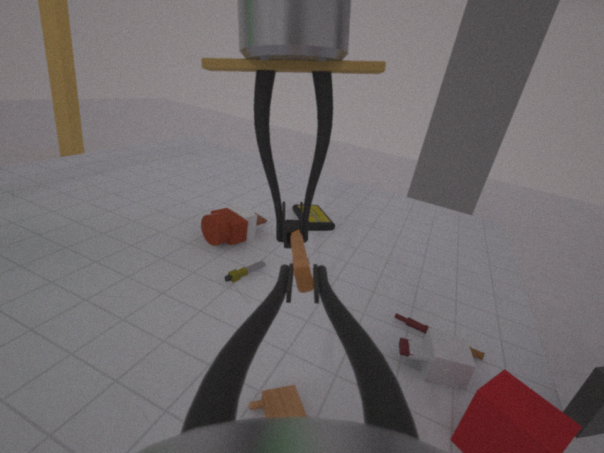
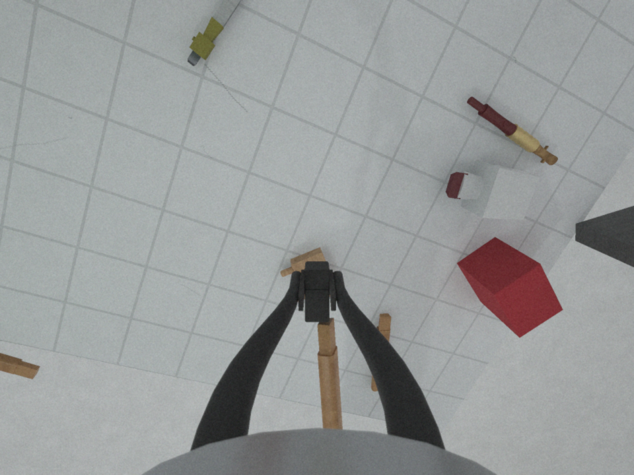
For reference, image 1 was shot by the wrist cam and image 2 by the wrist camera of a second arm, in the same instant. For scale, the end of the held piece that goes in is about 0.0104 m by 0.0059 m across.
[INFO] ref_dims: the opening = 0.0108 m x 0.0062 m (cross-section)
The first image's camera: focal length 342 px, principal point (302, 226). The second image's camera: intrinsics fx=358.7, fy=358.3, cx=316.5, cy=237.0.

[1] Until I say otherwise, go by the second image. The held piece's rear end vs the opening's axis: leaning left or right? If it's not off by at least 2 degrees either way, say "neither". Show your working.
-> Leading end at (325, 321)
50 mm back along its center line: (332, 421)
If it were straight, that would be at (325, 417)
The difference has a component of 6.9 px right
At about 2.07 px/mm, that's 6.9 / 2.07 = 3.3 mm
Its rear end leans asin(3.3 / 50) = 4° that way, so its leading end points left
=> Right
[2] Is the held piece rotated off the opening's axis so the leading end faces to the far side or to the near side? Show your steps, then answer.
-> Leading end at (325, 321)
50 mm back along its center line: (332, 421)
If it were straight, that would be at (325, 417)
The difference has a component of 3.9 px to the near side
At about 1.42 px/mm, that's 3.9 / 1.42 = 2.7 mm
Its rear end leans asin(2.7 / 50) = 3° that way, so its leading end points to the far side
=> Far side
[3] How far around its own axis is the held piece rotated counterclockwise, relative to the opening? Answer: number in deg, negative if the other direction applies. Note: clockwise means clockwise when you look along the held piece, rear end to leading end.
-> 14
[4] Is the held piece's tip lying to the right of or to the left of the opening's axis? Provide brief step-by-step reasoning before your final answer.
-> Leading end at (325, 321), opening at (317, 315)
Gap along the axis ≈ 2.2 mm
Pushed straight in, it lands at (325, 316)
Its miss has a component of 8.3 px right
Scale that way ≈ 2.17 px/mm
Offset = 8.3 / 2.17 = 3.8 mm
=> Right
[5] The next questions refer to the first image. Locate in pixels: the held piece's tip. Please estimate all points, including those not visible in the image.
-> (296, 237)
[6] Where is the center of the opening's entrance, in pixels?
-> (291, 238)
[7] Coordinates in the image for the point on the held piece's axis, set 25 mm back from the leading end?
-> (298, 246)
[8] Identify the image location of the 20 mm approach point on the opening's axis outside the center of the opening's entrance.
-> (290, 246)
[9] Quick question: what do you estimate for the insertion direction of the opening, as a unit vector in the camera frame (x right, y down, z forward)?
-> [0.01, -0.25, 0.97]
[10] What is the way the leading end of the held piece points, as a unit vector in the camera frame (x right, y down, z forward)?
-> [-0.05, -0.20, 0.98]
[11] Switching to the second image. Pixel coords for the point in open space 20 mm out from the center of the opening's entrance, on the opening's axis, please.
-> (317, 355)
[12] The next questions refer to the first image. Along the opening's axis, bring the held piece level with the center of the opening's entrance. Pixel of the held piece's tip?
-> (296, 236)
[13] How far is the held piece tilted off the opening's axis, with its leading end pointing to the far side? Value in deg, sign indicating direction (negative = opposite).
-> 4
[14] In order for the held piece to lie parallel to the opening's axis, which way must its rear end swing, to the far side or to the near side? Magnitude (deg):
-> 4 degrees to the far side
